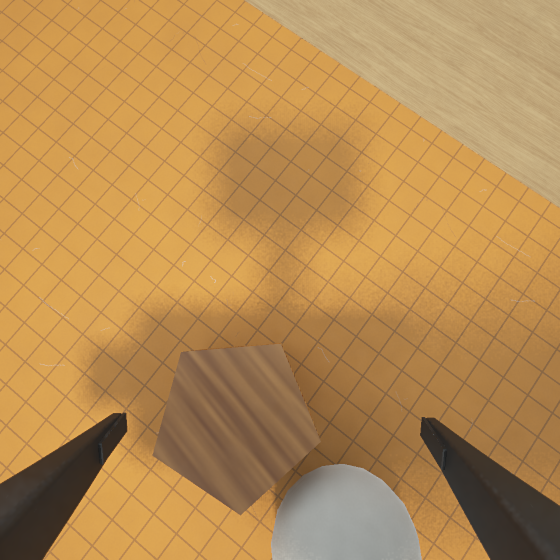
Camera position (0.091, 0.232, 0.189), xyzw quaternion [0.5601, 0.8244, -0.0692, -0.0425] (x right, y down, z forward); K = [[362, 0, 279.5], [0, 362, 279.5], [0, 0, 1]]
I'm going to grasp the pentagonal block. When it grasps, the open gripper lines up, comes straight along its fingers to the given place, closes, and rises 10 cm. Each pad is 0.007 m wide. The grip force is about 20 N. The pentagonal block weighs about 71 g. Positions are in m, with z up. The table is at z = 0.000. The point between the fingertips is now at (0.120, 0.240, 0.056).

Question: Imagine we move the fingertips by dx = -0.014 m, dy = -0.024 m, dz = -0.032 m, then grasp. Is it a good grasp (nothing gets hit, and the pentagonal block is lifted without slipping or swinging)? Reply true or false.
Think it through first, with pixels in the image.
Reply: Open fingertips: (123, 355) and (352, 358)
Their height above the table: 0.024 m
Way in: clear.
The fingers overlap it by 0.022 m from their tips.
Width at the pads: 0.049 m
Once gripped, the pads press on it about 20° from head-on.
Weight: about 71 g
Center of mass: (241, 408)
The pads can hold that.
Answer: true
